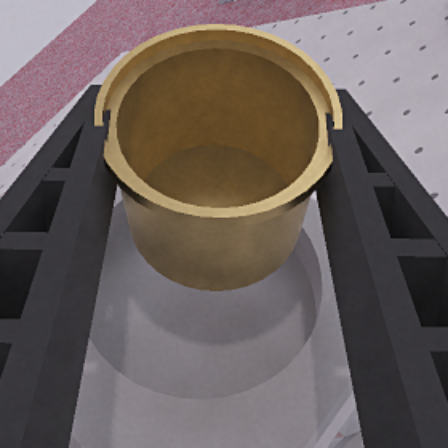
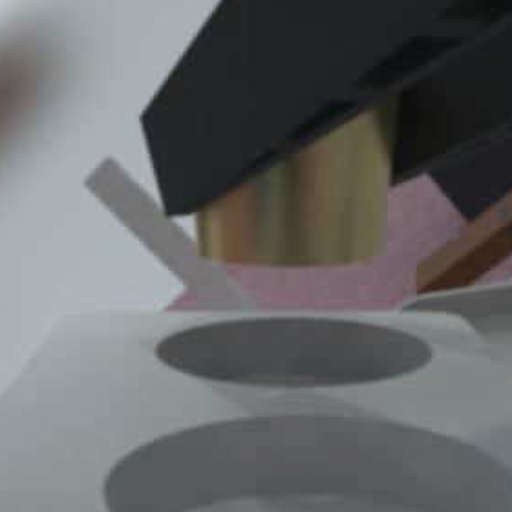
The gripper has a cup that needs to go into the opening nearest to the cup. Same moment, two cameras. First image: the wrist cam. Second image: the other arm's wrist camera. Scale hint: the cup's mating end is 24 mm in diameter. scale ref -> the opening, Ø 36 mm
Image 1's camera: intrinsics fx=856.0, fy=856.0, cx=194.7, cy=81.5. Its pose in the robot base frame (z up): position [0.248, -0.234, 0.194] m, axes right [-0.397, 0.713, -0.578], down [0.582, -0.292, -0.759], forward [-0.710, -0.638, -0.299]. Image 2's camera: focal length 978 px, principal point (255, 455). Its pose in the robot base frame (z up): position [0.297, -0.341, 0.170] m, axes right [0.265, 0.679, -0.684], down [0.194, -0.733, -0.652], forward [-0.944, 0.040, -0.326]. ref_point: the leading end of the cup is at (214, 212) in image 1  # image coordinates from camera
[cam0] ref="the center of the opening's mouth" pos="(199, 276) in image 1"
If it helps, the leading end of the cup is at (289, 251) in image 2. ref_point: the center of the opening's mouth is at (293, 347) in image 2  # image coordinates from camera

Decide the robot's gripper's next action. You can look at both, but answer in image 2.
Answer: It's lined up and straight, so push it straight in.
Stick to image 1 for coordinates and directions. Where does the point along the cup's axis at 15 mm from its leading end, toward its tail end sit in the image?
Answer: (216, 147)
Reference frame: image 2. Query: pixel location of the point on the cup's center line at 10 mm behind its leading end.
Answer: (290, 171)
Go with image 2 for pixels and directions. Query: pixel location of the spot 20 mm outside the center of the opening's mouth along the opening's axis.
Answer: (295, 189)
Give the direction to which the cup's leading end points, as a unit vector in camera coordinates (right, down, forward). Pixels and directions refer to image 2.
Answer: [0.00, 0.94, 0.35]
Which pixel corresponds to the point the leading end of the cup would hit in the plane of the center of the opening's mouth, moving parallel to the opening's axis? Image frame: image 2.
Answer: (288, 340)
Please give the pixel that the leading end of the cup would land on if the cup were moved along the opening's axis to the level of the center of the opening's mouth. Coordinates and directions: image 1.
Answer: (213, 255)
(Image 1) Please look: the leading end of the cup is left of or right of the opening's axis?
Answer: right
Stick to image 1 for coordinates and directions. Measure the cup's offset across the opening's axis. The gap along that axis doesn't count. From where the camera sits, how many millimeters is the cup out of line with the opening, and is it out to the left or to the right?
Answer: 2.1 mm, to the right
